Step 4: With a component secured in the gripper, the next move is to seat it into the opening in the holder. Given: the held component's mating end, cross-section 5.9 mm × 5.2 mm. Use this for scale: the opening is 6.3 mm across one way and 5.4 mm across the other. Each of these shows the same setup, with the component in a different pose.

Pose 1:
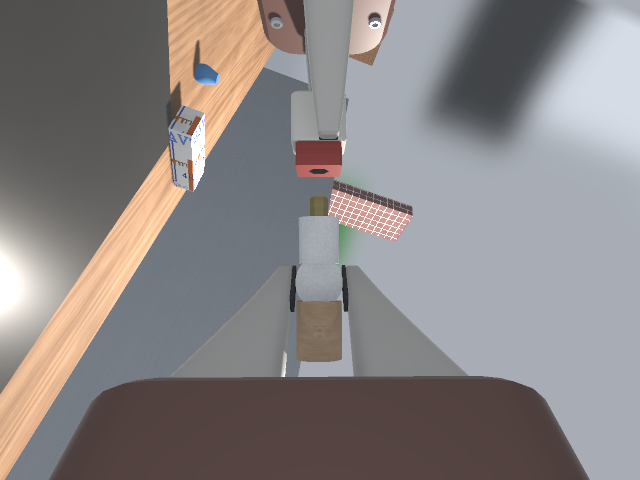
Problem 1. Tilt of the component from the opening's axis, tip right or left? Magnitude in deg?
0°
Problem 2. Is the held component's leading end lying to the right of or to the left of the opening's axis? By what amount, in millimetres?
0.0 mm
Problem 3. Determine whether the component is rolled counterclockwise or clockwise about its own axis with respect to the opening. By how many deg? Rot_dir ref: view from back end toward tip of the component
0°
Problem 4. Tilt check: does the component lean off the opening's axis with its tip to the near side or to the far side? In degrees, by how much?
0°
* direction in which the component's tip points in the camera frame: [0.00, -1.00, 0.09]
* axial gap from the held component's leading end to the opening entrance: 8.9 mm

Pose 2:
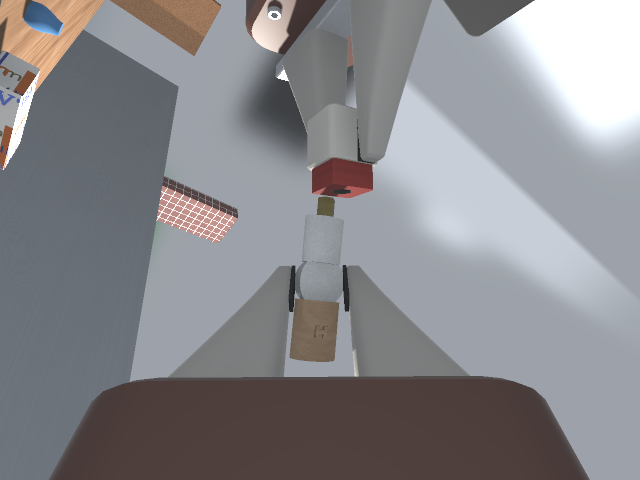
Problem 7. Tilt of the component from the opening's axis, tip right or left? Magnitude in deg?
right, 5°
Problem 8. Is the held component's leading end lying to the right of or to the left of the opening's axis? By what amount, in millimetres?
left, 5.0 mm
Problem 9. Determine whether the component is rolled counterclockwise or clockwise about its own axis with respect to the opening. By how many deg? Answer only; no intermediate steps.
counterclockwise, 10°
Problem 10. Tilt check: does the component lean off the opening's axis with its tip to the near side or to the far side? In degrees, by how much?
far side, 3°
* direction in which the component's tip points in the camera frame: [0.09, -0.99, 0.14]
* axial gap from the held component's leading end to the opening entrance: 0.4 mm

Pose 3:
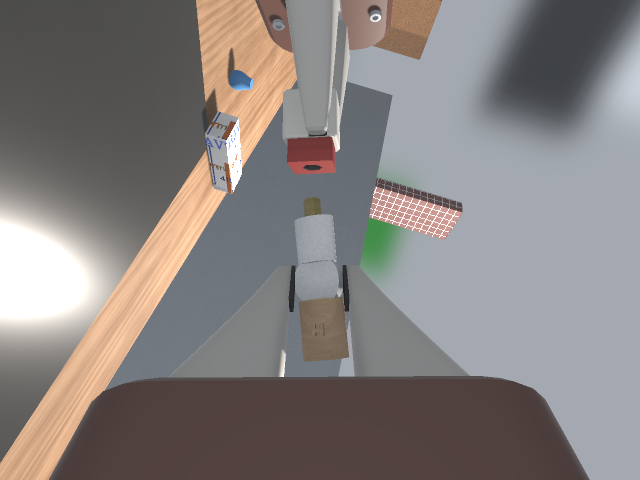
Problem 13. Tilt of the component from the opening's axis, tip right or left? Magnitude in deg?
left, 5°
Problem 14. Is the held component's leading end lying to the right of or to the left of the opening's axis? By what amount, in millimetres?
left, 0.3 mm
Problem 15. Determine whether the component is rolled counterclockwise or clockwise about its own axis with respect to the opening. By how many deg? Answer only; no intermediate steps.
counterclockwise, 9°
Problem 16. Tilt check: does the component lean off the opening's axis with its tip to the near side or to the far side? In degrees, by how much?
far side, 7°
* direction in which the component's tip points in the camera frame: [-0.09, -0.97, 0.22]
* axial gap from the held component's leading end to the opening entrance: 10.7 mm
